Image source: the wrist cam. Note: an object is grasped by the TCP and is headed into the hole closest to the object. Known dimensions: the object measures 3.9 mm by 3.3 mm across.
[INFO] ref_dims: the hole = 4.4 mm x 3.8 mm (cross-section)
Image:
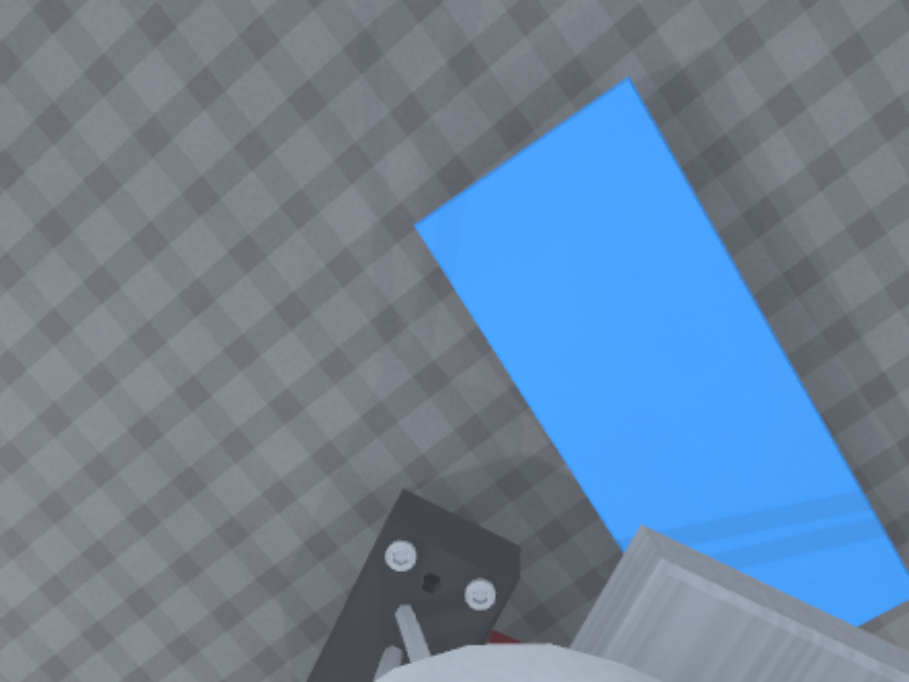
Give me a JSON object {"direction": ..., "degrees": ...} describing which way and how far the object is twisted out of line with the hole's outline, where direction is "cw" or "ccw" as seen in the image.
{"direction": "ccw", "degrees": 22}
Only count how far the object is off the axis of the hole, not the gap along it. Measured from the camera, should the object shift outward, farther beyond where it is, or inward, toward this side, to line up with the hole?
Inward
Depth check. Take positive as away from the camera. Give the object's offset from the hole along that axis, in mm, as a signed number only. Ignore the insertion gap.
+7.2
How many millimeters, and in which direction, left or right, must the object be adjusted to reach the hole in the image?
3.0 mm, right
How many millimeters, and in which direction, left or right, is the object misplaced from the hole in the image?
3.0 mm, left
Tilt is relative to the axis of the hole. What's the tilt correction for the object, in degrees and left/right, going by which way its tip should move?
16° right
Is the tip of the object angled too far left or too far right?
Too far left
